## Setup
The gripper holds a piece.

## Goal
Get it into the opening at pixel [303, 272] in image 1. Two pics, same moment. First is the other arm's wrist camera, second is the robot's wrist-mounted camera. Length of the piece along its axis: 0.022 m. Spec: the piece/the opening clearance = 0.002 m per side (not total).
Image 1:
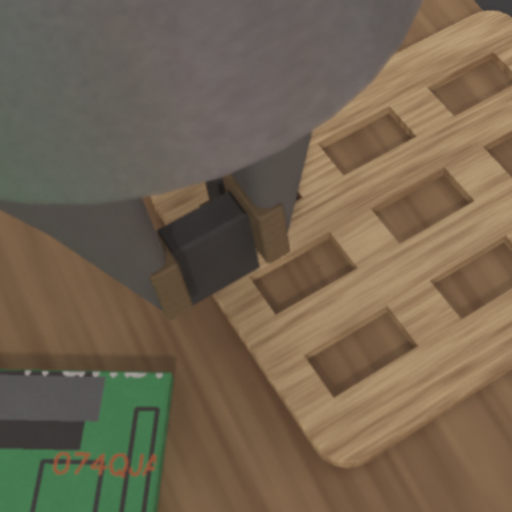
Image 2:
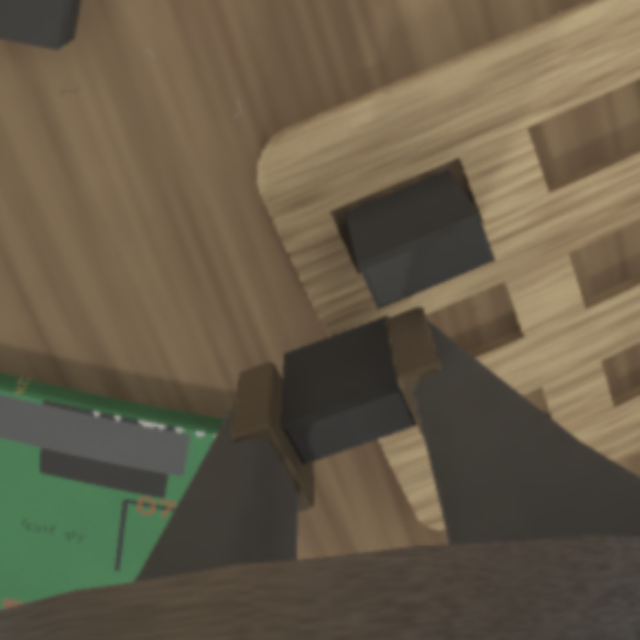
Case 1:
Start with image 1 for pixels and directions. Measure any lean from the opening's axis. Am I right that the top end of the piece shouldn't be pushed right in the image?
No
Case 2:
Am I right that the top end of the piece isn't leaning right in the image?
Yes
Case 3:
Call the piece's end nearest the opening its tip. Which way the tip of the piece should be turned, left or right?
It should be turned to the left.
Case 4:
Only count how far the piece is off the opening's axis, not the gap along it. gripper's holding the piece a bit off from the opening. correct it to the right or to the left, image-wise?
to the right
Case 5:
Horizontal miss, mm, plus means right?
-19.0 mm
